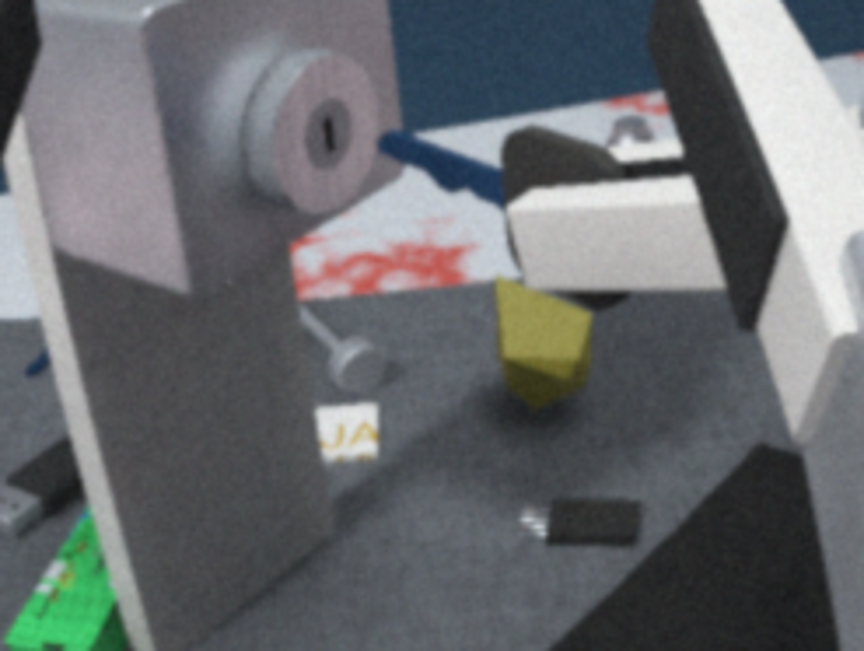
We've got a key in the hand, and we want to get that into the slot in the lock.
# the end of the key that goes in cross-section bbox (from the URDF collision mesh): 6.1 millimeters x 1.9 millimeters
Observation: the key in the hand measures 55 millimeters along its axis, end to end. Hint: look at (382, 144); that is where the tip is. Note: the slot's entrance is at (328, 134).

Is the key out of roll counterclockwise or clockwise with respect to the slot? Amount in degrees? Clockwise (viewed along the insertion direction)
Hard to tell from this view: probably between 16 deg clockwise and 19 deg counterclockwise. A closer look or another angle would help.
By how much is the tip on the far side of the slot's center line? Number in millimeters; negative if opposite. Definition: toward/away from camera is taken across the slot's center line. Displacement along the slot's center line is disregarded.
0.0
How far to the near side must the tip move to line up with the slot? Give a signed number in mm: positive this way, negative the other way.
0.0
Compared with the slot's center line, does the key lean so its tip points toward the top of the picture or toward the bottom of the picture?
up
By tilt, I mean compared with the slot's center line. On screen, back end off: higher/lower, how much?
Lower, 7°
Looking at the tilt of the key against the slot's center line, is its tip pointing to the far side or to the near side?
far side
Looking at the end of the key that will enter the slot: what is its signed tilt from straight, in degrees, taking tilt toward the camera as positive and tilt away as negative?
-17°
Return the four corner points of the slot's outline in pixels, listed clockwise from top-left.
(322, 118), (330, 114), (335, 150), (327, 154)
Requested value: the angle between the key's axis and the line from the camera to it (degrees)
36 deg
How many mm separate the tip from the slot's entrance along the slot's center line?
11.2 mm
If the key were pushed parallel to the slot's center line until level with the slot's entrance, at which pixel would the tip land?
(328, 134)
